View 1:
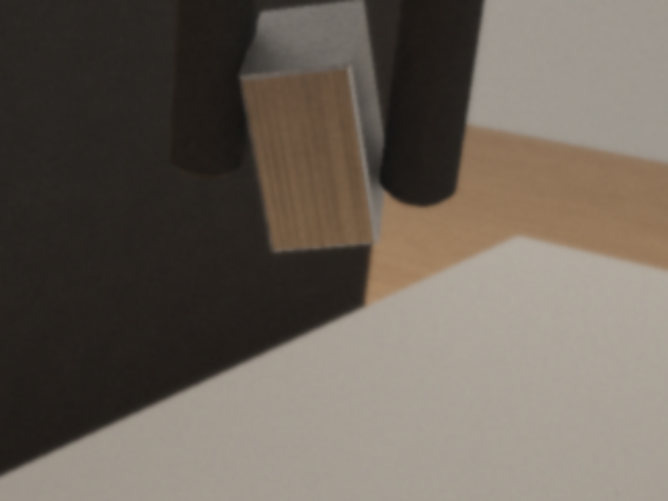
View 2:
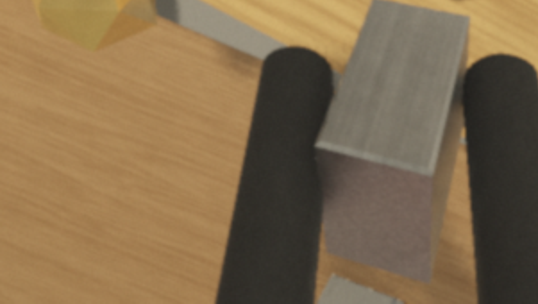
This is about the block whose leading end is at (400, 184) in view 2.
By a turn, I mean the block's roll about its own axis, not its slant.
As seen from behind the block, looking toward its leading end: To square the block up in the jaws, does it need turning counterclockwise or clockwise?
counterclockwise
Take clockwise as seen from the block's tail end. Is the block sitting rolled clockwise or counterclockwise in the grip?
clockwise
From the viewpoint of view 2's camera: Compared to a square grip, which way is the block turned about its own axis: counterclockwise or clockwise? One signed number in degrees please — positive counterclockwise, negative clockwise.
-13.7
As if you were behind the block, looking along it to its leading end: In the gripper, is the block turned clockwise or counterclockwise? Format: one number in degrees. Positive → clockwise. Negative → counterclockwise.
13.7
